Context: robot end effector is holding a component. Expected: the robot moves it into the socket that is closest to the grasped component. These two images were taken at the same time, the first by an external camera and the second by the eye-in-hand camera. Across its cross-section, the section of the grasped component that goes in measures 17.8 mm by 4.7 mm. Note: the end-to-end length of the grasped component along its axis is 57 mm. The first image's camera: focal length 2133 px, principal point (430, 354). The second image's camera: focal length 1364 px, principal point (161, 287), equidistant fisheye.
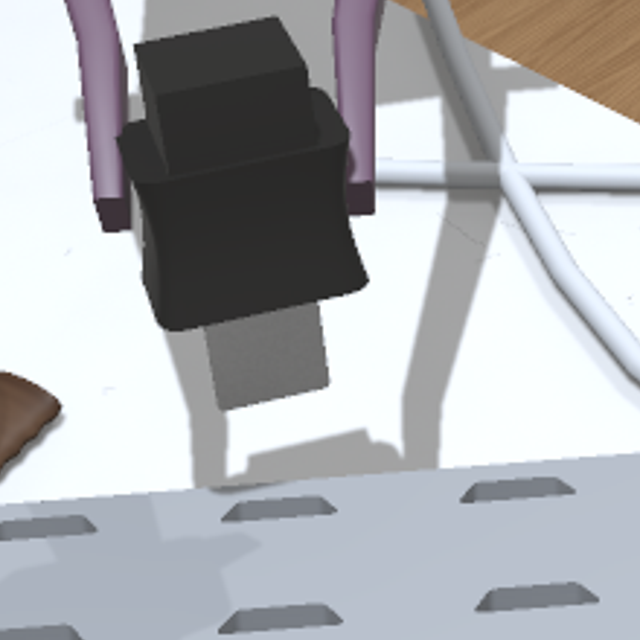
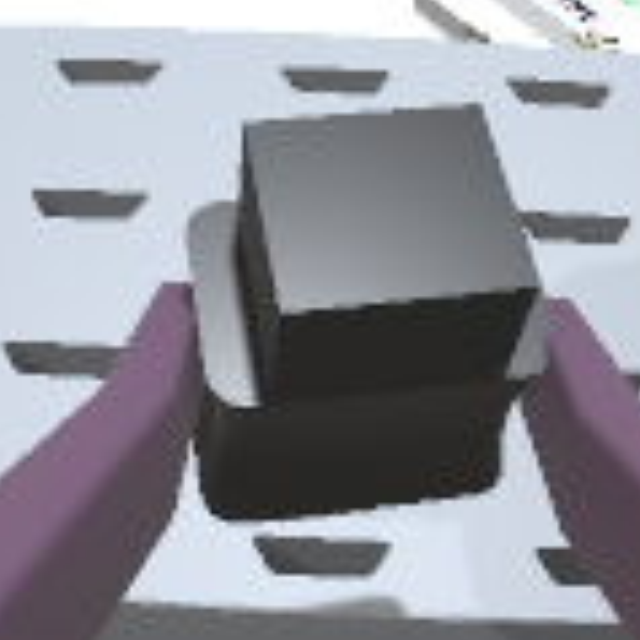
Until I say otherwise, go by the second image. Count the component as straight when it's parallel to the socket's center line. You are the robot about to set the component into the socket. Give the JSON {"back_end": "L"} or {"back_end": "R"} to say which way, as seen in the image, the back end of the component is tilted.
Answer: {"back_end": "R"}
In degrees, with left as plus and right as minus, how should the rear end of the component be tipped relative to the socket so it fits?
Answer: +2.5°
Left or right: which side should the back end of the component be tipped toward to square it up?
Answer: Left
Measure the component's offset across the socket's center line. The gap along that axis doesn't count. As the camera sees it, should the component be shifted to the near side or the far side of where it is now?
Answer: the far side
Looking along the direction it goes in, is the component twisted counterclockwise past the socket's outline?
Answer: Yes.
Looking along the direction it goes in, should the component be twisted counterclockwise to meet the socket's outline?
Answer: No.
